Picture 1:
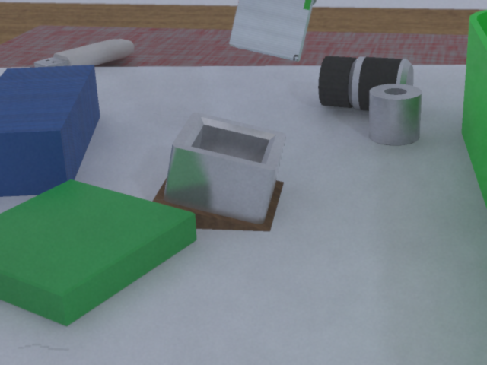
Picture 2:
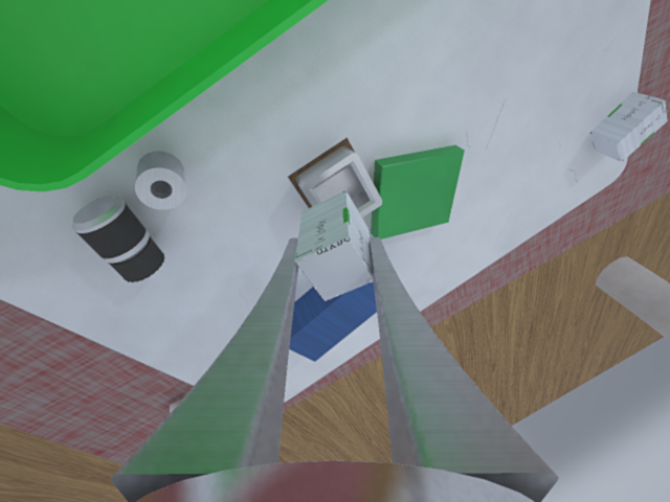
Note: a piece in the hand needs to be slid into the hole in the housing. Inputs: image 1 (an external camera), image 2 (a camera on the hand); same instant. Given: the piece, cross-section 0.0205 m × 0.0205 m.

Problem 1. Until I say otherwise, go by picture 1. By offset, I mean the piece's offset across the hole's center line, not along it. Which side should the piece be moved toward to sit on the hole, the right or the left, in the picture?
left
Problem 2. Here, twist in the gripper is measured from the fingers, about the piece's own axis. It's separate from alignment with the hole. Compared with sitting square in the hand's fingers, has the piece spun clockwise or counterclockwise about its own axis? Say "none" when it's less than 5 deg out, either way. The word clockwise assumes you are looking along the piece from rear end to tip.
Counterclockwise
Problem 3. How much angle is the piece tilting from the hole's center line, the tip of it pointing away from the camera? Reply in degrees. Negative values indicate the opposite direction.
-17
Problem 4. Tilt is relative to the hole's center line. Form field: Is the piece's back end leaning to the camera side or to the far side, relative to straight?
The back end leans 17° to the far side.
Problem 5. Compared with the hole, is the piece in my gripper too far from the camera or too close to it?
It's too far from the camera.
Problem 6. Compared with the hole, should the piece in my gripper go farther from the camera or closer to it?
It should go closer to the camera.
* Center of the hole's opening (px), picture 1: x=231, y=139
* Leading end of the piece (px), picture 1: x=265, y=54
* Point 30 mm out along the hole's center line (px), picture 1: x=250, y=45
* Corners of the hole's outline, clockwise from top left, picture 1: x=204, y=119, x=270, y=135, x=261, y=160, x=190, y=144
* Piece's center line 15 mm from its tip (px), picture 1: x=276, y=4
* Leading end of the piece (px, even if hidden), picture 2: x=335, y=219
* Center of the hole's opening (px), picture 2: x=343, y=196
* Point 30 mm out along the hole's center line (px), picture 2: x=363, y=217
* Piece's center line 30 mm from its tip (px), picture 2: x=335, y=262
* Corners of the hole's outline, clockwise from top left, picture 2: x=313, y=190, x=352, y=165, x=371, y=201, x=335, y=224
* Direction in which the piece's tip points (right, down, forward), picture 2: [0.00, -0.57, 0.82]
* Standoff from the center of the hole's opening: 26 mm
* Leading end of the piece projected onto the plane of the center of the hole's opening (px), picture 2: x=322, y=200
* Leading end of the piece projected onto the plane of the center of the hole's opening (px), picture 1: x=249, y=131
